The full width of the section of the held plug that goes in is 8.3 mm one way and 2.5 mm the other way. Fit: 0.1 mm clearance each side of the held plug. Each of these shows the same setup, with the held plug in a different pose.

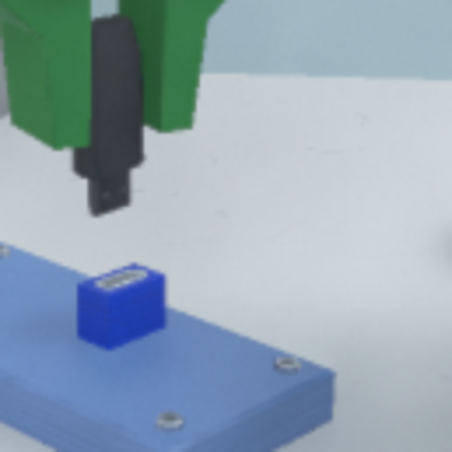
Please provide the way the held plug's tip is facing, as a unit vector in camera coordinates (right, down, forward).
[-0.01, 0.88, 0.48]

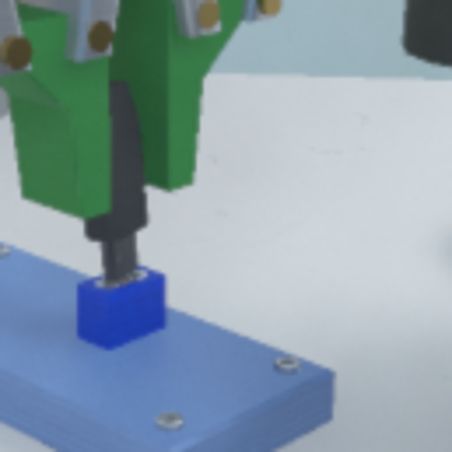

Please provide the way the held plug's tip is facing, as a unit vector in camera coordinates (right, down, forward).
[0.06, 0.93, 0.36]

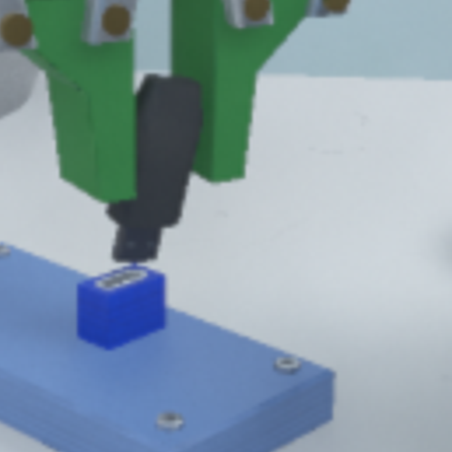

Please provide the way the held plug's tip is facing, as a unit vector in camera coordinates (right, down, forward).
[-0.23, 0.87, 0.43]

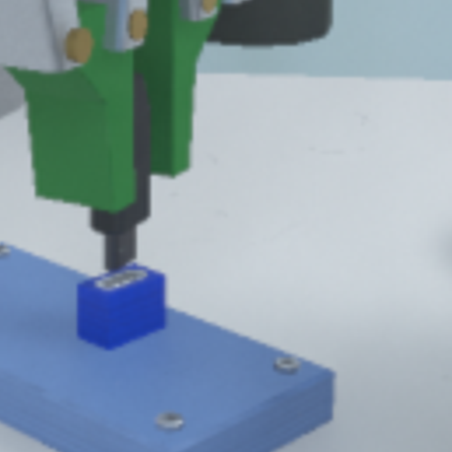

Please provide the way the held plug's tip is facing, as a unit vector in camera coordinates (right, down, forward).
[-0.03, 0.90, 0.43]

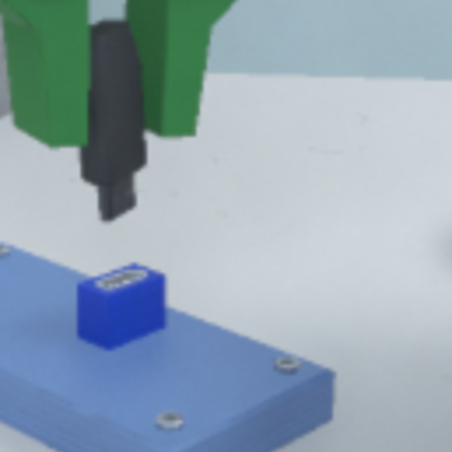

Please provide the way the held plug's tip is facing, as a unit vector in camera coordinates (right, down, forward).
[0.03, 0.87, 0.49]

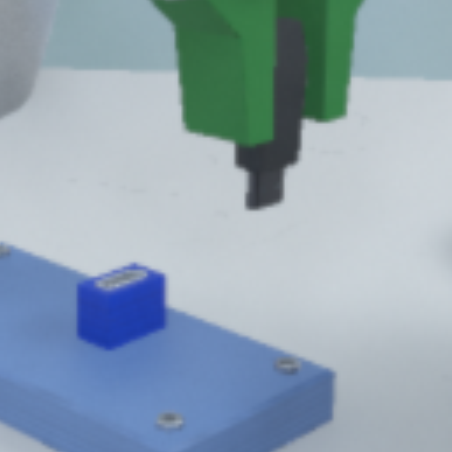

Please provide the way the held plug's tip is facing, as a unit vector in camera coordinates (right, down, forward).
[-0.06, 0.91, 0.40]

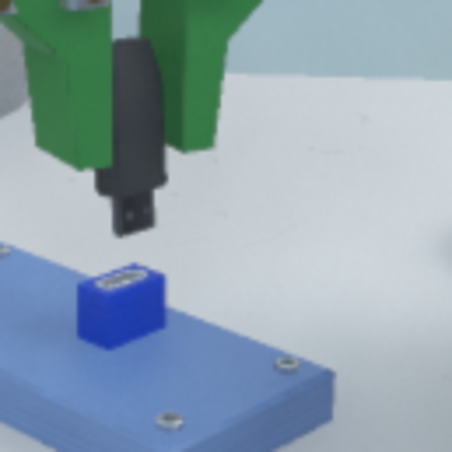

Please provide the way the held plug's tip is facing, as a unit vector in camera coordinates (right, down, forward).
[0.04, 0.92, 0.38]
